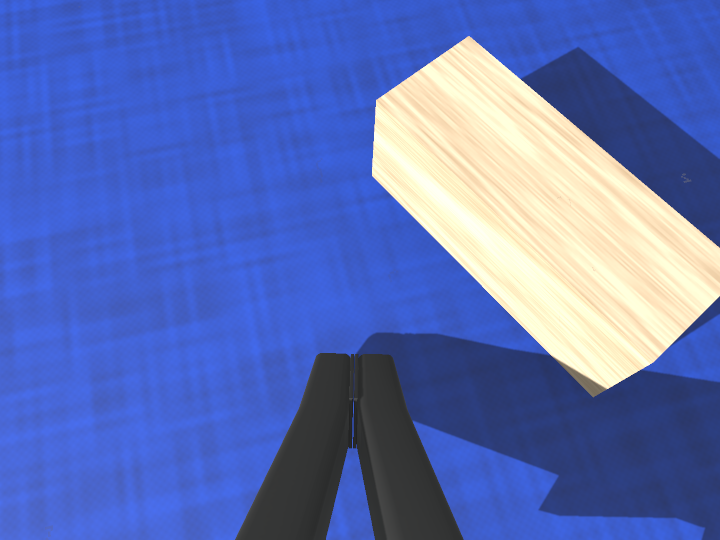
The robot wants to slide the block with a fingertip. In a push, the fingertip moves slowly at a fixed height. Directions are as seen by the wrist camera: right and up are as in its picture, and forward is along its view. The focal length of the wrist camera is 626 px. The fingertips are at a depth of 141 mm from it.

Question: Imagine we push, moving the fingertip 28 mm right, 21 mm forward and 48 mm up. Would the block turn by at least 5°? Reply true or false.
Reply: true

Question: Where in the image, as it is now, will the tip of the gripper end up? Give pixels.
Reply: (461, 177)

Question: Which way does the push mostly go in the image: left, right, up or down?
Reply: up

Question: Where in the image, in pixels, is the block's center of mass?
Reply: (530, 215)

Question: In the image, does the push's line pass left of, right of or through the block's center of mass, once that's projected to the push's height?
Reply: Left of it

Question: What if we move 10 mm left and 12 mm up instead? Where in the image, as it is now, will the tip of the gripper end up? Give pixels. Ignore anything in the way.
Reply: (307, 323)
